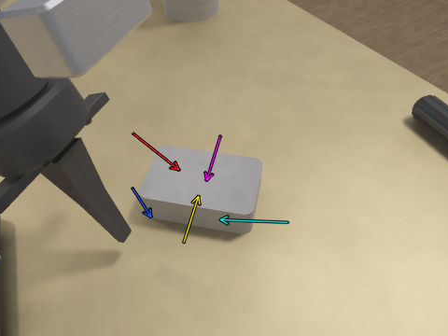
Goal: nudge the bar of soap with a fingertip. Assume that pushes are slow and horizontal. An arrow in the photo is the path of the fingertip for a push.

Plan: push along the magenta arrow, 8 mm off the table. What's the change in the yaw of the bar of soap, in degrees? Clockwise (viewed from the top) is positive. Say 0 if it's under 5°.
0
